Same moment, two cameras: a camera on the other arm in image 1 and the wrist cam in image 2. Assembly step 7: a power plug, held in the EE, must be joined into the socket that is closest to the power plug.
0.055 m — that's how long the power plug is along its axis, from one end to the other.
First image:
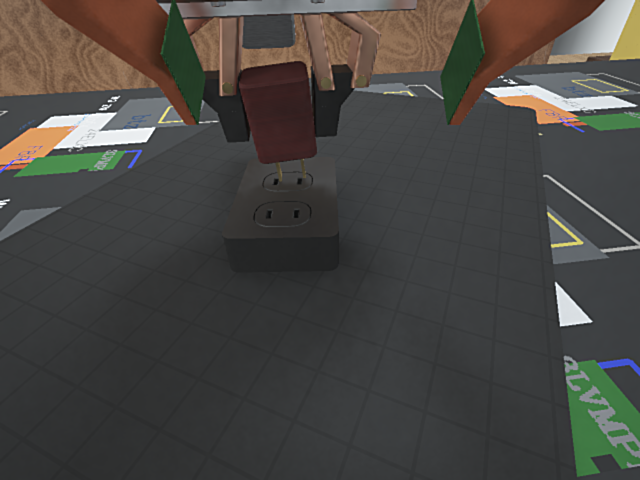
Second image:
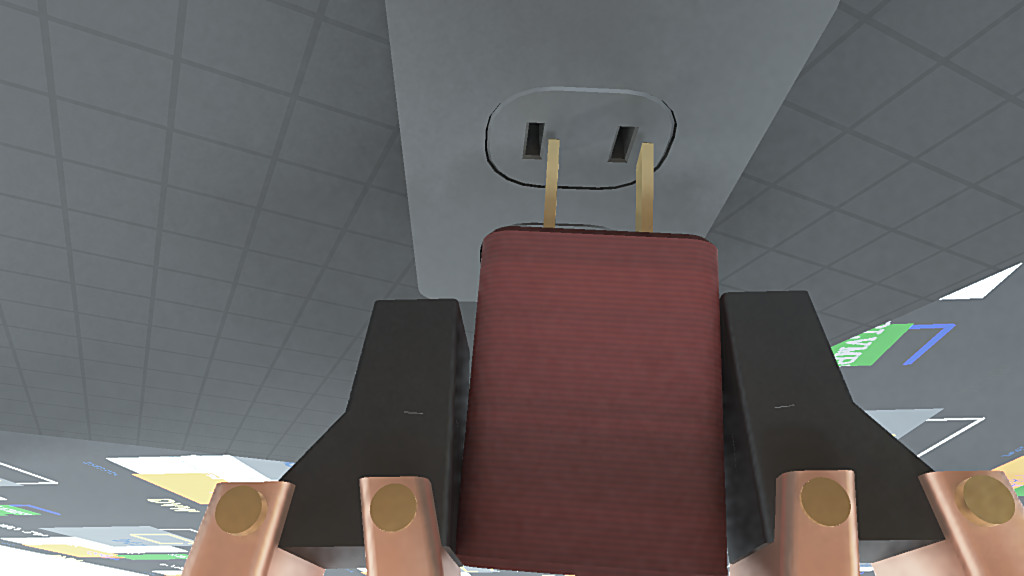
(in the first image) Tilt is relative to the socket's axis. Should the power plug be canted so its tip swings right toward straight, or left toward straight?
Left
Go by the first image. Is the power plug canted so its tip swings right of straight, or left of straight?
Right
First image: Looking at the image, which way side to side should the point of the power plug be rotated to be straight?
Left
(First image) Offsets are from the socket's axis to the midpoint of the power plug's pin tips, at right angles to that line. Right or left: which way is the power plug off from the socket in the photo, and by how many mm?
Right, 2.7 mm
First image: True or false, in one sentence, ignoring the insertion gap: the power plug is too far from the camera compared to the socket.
True, it is too far from the camera.
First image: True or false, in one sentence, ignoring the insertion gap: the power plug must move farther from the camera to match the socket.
False, it must not move farther from the camera.
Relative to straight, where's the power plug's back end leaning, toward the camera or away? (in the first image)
It's leaning toward the camera.
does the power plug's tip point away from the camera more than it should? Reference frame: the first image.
yes
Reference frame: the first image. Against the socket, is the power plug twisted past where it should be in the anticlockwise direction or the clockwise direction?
anticlockwise
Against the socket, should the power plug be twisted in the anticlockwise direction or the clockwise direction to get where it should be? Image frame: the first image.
clockwise
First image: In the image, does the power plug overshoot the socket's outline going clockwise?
No.
